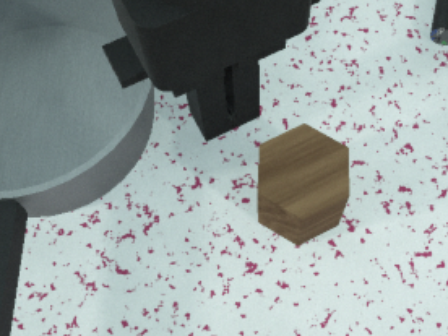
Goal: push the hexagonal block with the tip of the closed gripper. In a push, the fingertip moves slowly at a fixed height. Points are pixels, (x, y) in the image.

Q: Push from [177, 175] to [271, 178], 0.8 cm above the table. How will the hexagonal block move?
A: It slides, and turns clockwise by about 30° (seen from above).
